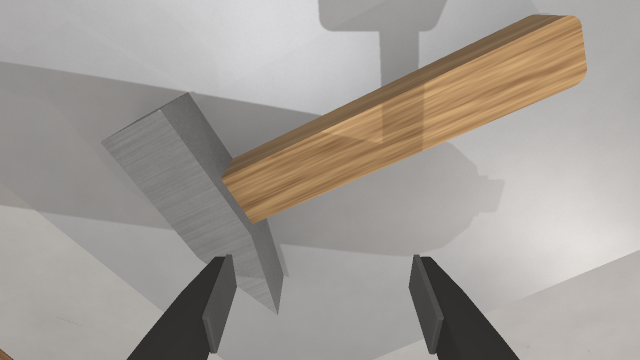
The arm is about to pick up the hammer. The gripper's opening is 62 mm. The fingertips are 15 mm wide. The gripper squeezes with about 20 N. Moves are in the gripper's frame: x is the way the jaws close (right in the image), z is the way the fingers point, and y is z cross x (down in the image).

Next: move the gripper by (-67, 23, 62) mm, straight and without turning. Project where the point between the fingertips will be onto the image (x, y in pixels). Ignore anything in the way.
(200, 223)

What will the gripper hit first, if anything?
The hammer
